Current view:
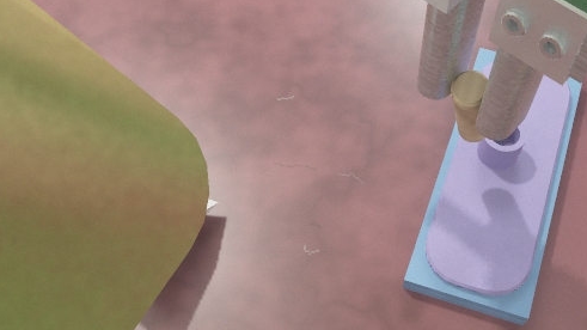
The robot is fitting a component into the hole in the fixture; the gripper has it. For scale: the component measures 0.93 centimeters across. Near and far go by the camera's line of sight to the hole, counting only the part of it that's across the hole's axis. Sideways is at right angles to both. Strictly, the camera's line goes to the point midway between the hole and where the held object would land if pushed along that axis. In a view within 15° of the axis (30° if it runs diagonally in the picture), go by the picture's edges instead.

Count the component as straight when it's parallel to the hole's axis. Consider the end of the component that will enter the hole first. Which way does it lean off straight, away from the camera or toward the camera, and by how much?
Away from the camera, 20.5°
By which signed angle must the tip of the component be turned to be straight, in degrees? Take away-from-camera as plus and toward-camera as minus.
-20.5°
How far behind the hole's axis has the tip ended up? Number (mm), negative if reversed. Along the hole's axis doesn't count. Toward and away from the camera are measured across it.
-9.5
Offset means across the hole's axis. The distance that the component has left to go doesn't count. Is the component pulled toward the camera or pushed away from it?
pulled
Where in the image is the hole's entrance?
[504, 133]
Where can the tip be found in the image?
[474, 127]
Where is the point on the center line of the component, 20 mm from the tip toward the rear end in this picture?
[471, 103]
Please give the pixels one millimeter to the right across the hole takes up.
3.3
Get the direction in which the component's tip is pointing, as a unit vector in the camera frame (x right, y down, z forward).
[0.21, 0.13, 0.97]
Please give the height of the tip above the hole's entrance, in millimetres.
10.9
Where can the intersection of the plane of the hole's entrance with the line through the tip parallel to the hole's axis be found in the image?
[467, 148]
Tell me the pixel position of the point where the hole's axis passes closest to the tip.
[512, 111]
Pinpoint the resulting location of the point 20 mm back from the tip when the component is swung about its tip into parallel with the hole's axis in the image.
[487, 82]
